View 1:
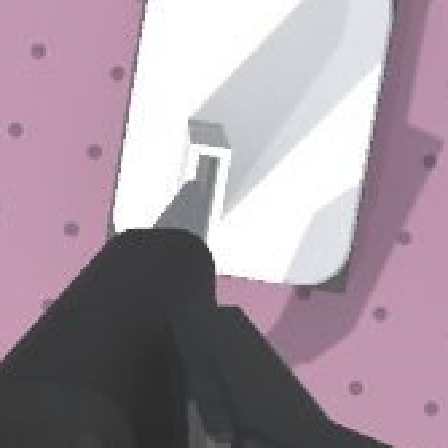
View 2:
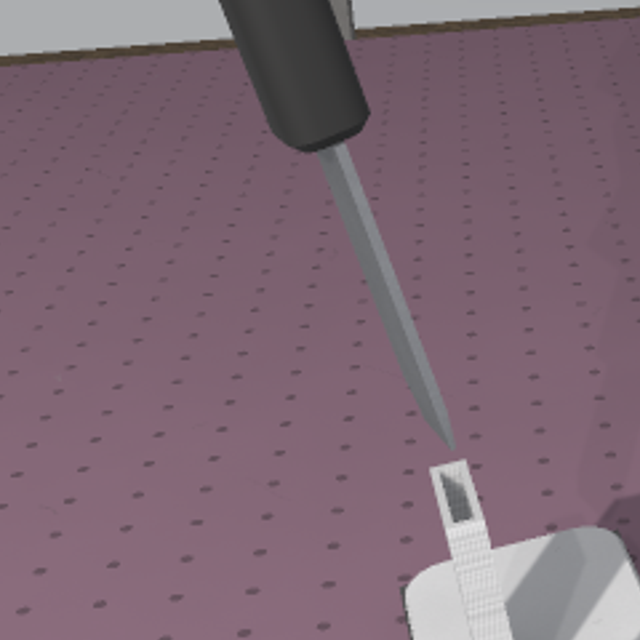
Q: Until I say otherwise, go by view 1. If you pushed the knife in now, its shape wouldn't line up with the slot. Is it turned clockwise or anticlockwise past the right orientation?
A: It's turned anticlockwise past it.
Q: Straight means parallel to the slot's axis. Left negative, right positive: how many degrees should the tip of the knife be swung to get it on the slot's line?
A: -6°
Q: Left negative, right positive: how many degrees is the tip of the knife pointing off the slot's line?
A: 6°
